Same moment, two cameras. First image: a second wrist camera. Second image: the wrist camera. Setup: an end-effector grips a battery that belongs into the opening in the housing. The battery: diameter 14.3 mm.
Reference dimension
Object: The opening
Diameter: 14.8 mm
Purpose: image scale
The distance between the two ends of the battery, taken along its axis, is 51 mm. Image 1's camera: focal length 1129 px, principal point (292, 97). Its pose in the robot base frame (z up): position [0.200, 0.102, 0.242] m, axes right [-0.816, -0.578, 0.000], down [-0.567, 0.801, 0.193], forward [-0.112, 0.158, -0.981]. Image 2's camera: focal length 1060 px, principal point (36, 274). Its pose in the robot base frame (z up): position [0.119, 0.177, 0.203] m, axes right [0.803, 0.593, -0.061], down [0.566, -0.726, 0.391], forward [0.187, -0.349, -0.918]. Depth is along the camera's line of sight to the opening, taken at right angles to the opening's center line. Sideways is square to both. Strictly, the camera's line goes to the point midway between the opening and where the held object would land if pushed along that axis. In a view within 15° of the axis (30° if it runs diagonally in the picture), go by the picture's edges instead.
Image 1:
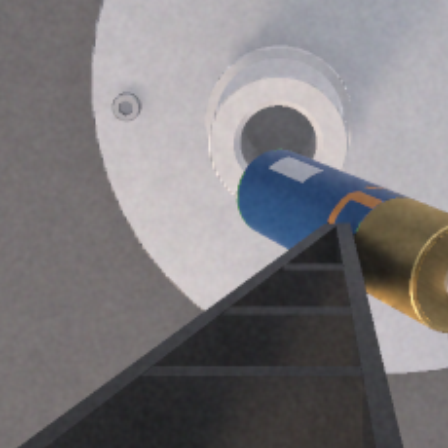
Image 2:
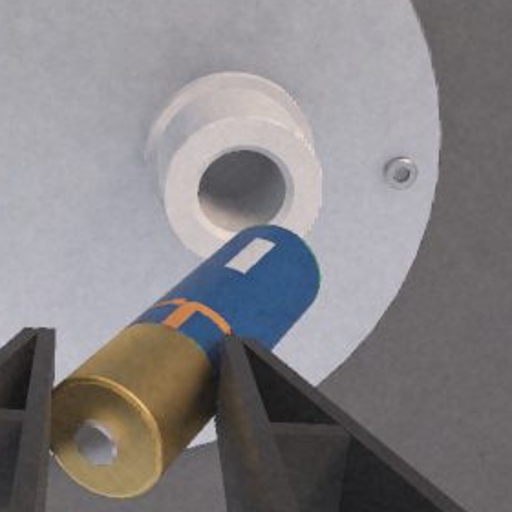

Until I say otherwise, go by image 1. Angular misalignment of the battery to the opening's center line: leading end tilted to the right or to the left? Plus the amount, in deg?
28° left

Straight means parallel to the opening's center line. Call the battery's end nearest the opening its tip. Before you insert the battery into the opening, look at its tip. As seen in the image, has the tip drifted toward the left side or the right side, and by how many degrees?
The left side, 28 degrees

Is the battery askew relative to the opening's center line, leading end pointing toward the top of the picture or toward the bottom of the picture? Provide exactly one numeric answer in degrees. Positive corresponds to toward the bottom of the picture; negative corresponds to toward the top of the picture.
2

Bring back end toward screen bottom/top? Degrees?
Toward screen bottom, 2°
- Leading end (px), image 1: (275, 191)
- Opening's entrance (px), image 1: (278, 144)
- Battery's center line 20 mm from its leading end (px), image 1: (337, 221)
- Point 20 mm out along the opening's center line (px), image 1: (277, 171)
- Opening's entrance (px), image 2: (242, 194)
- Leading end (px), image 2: (271, 271)
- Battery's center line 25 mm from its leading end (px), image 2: (198, 343)
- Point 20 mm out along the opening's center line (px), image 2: (257, 236)
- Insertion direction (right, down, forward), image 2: [0.06, -0.39, 0.92]
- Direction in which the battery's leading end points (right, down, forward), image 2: [0.53, -0.35, 0.78]
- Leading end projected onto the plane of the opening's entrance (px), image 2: (243, 194)
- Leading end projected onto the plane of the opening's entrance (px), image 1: (277, 144)
